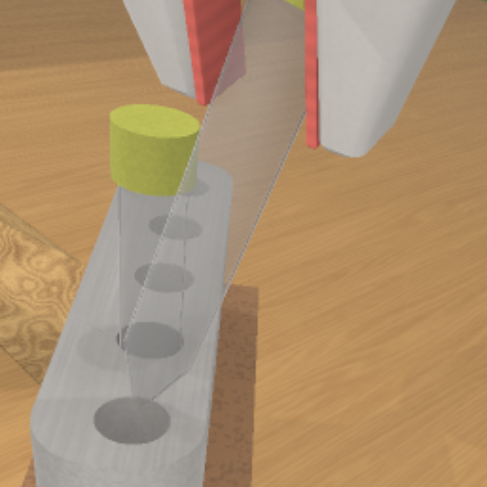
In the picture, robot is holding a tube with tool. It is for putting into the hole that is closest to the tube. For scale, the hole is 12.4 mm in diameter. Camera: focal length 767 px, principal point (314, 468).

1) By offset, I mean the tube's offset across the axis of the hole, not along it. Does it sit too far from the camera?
Yes.
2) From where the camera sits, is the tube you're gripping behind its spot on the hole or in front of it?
Behind
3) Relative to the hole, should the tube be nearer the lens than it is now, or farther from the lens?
Nearer
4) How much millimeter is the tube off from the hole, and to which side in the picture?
1.2 mm to the right
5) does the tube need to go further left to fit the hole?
yes
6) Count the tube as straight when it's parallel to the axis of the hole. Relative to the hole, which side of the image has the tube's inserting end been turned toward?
Left
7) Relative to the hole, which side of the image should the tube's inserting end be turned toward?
Right
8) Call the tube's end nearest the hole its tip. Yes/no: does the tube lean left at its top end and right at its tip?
no
